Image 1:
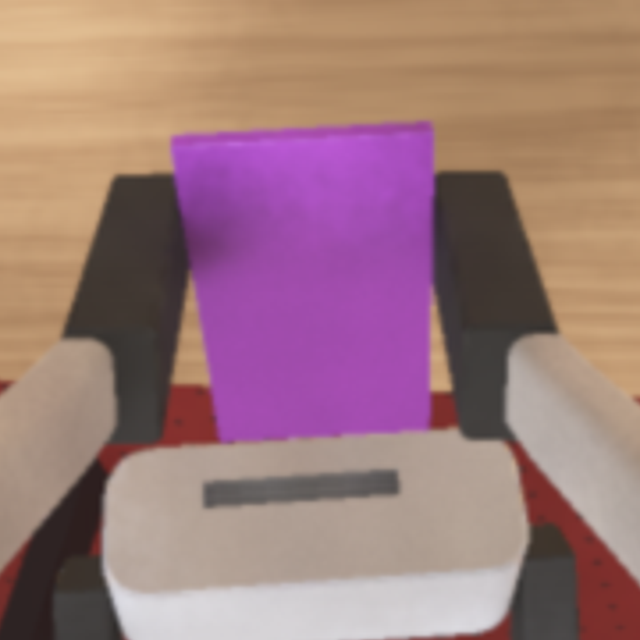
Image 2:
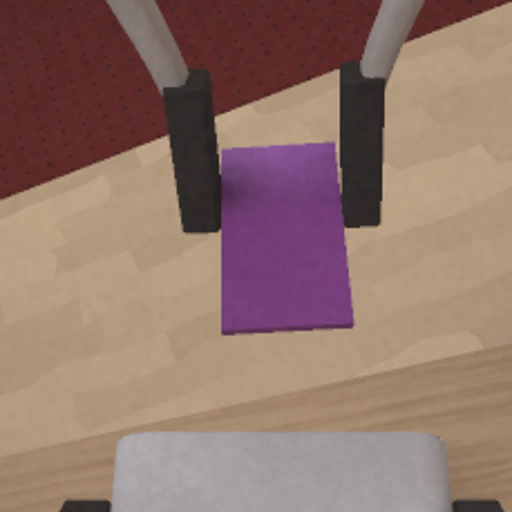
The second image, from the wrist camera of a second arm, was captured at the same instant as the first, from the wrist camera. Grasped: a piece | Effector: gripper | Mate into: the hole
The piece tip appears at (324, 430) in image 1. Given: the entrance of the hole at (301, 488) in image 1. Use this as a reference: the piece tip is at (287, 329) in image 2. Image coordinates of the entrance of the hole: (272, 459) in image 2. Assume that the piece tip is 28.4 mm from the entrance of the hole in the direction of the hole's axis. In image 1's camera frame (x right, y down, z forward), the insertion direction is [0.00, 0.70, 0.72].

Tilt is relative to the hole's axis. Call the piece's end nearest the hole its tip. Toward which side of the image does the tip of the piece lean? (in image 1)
Right

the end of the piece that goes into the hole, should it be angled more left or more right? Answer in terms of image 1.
left

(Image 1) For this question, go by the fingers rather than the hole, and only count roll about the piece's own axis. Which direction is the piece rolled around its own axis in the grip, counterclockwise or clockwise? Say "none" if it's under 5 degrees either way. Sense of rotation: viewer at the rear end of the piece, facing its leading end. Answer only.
none

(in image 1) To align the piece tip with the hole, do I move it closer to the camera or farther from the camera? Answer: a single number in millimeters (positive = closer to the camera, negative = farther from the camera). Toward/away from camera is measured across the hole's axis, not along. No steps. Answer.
-4.6

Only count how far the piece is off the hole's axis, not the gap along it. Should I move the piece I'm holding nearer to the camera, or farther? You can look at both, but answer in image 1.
I should move it farther.

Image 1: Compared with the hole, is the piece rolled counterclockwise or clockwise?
clockwise

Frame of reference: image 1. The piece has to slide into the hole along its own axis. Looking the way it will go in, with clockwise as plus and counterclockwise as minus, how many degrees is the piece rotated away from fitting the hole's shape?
+2.3°

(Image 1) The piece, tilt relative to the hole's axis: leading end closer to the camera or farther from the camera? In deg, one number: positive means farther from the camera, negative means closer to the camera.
-6.4

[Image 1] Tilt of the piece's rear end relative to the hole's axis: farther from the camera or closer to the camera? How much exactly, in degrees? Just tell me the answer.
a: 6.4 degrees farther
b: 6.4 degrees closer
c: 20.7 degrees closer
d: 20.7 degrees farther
a
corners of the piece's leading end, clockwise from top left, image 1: (221, 429), (427, 418), (429, 432), (220, 443)
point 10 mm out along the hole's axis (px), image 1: (300, 459)
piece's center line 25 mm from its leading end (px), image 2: (283, 243)
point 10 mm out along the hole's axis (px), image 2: (272, 415)
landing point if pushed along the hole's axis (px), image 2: (288, 450)
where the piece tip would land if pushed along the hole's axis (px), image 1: (323, 516)
